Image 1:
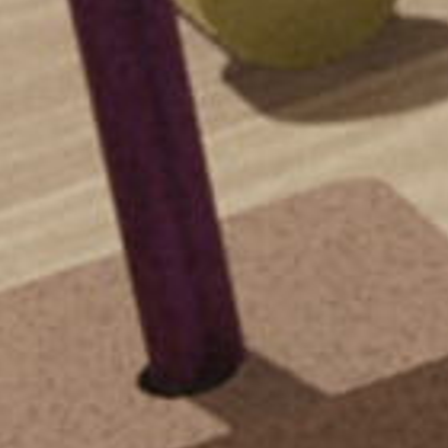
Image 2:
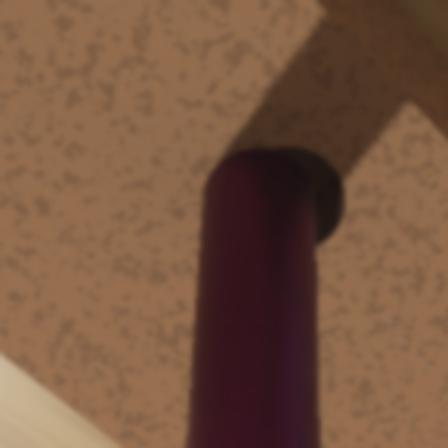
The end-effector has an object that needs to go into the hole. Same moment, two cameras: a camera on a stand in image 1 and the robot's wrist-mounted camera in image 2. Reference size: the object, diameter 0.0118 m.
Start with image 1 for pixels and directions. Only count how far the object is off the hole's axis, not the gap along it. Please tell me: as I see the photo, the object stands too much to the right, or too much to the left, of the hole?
Too much to the right
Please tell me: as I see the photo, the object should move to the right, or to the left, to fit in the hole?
To the left
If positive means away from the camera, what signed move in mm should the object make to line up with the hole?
-2.4 mm
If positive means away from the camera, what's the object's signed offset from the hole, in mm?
+2.4 mm
